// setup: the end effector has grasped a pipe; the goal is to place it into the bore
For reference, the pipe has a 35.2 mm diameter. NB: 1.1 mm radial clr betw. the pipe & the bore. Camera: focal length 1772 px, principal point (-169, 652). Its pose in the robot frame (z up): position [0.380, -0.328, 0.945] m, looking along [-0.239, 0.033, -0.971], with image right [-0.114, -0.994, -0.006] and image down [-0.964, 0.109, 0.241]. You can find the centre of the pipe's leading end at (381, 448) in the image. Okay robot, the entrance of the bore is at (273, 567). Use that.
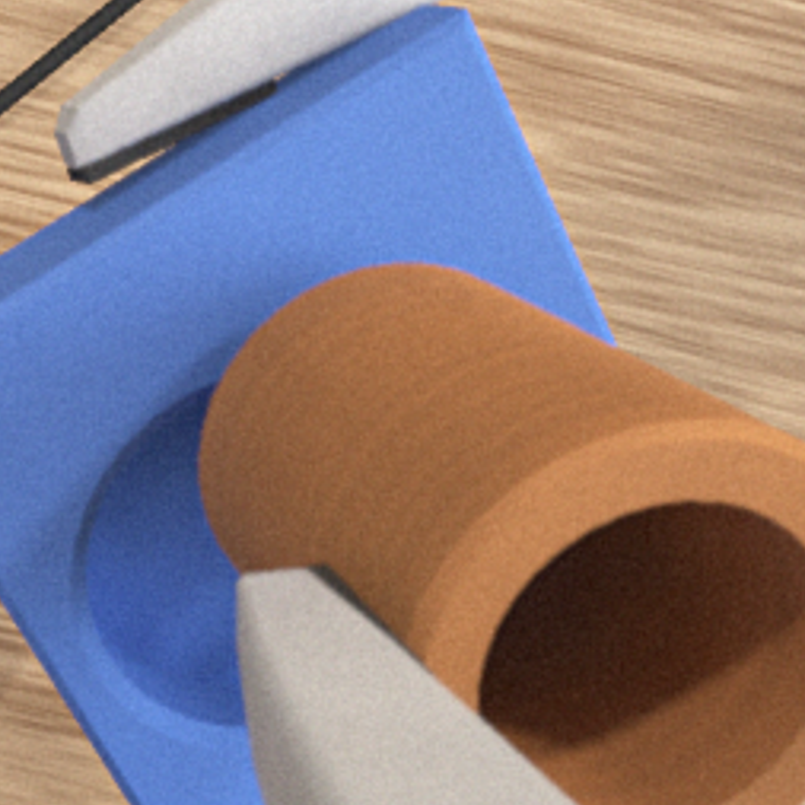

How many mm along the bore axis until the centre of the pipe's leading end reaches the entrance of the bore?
6 mm
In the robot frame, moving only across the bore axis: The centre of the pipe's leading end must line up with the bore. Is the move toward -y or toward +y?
+y
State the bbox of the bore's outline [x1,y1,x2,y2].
[91, 386, 454, 735]
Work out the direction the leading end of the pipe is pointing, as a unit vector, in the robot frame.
[0.18, 0.06, -0.98]
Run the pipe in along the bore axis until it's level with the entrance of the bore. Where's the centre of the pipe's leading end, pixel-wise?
(357, 430)
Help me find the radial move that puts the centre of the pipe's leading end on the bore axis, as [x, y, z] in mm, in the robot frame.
[-13.1, 8.7, -1.4]
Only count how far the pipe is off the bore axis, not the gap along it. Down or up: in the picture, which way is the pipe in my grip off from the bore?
up
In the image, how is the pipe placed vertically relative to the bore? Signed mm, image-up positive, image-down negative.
+14 mm
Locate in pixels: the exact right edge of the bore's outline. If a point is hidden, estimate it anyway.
(453, 562)
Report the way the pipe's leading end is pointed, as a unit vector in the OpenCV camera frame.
[-0.08, -0.40, 0.91]
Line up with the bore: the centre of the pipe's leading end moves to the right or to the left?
left
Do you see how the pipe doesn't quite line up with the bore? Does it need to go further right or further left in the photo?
It needs to go further left.
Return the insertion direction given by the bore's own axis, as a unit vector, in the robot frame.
[0.15, 0.06, -0.99]
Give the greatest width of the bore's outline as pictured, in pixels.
379
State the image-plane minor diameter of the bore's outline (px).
331
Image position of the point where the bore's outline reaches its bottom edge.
(256, 735)
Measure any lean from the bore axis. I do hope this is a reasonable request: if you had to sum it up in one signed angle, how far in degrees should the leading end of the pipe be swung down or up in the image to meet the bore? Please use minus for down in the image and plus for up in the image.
-2°
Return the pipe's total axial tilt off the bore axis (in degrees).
2
